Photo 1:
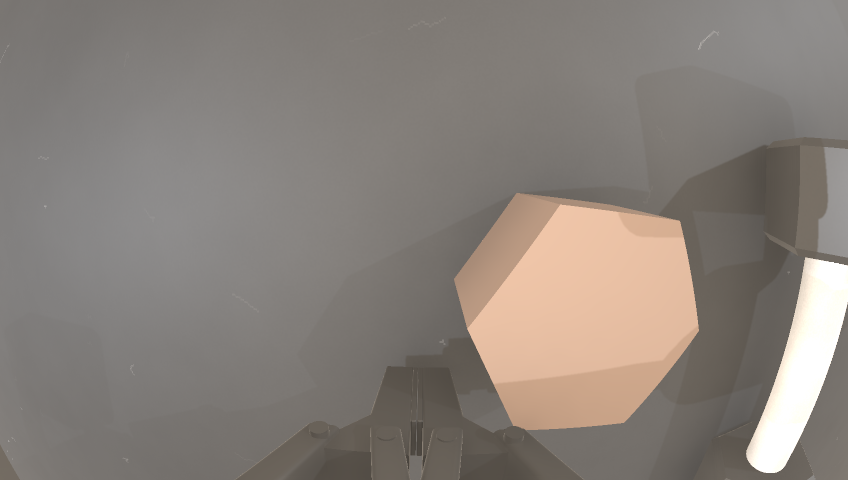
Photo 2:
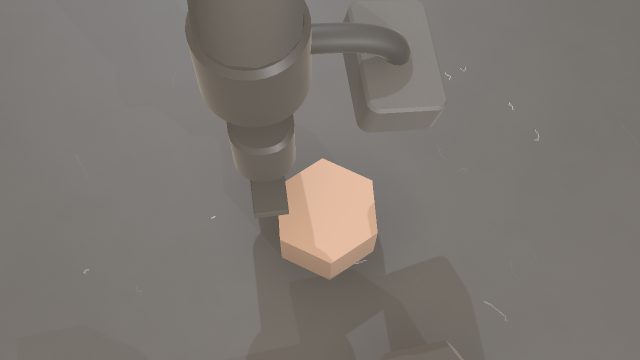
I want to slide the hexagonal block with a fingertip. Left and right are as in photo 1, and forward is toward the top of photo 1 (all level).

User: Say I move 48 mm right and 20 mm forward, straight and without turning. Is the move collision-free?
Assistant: No.
